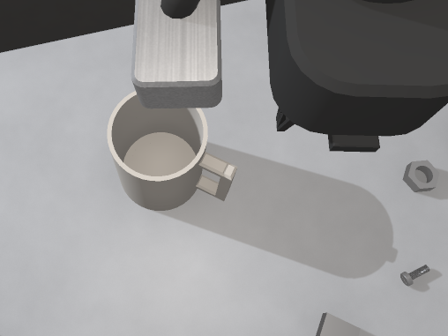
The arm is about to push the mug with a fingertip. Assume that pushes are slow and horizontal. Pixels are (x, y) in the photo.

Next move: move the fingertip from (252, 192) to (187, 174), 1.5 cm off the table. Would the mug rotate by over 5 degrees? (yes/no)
no

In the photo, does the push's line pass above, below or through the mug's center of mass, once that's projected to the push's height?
Through it

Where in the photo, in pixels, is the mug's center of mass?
(165, 157)

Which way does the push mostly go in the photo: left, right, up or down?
left
